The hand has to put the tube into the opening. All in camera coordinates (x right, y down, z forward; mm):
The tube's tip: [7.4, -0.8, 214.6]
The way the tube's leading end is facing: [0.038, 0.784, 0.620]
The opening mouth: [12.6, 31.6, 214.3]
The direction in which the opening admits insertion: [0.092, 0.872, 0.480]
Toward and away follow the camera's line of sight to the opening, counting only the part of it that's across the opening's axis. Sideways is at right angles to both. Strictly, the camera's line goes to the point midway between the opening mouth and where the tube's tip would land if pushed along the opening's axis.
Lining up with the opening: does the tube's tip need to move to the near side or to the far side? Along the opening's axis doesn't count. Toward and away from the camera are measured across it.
Near side

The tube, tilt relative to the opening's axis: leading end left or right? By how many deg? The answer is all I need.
Left, 3°

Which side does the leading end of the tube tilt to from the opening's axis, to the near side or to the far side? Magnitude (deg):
Far side, 10°

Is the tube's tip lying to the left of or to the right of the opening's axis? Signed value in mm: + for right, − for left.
-2.5
